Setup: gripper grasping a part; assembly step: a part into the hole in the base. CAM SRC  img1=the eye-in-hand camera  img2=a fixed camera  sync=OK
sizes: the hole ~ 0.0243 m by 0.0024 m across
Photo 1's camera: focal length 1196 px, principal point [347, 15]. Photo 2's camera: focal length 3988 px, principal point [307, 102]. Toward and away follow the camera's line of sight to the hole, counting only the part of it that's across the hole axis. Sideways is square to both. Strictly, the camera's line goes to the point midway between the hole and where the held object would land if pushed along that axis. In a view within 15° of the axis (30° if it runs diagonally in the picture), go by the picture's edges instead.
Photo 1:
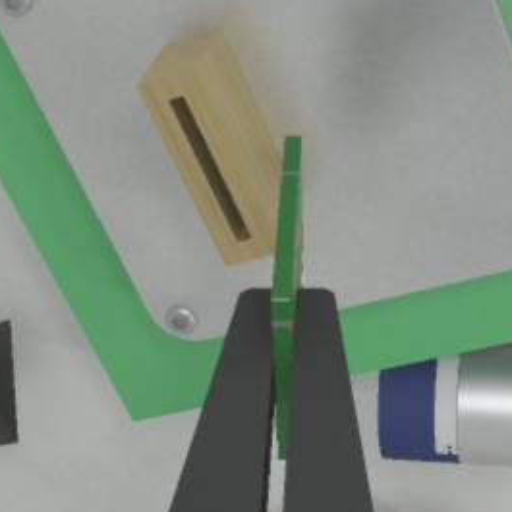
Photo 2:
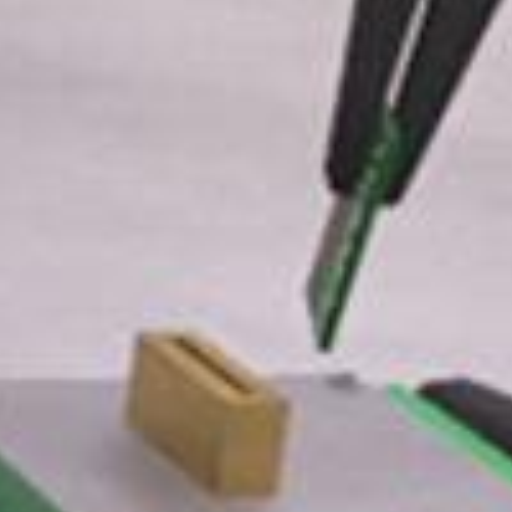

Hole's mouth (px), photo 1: [211, 170]

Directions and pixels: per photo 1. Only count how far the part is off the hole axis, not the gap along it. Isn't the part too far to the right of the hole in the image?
Yes

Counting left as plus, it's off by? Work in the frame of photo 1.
-12.8 mm
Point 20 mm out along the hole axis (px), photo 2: [230, 229]
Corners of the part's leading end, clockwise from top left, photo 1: [284, 135], [301, 135], [304, 279], [289, 279]
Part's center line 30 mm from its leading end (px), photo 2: [381, 126]
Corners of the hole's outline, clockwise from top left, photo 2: [167, 338], [183, 338], [257, 393], [241, 394]

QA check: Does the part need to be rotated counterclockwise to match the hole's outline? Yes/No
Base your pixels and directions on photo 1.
Yes

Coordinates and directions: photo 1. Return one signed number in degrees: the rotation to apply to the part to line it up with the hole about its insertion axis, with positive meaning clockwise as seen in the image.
-22
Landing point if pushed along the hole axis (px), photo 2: [308, 376]
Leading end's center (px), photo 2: [316, 322]

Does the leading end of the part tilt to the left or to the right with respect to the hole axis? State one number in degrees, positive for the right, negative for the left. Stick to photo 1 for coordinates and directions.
-10
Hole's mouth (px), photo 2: [211, 365]
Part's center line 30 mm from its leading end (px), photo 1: [284, 370]
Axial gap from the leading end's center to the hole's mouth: 7.9 mm
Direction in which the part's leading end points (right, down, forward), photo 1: [0.00, -0.46, 0.89]
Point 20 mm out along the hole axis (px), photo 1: [169, 251]
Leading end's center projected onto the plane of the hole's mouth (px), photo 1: [306, 179]
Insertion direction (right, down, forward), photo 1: [0.16, -0.39, 0.90]
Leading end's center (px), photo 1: [294, 210]

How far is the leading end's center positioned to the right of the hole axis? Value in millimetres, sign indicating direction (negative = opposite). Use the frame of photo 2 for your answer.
13.7

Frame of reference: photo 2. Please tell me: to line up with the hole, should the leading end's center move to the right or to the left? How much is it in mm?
Left, 13.7 mm
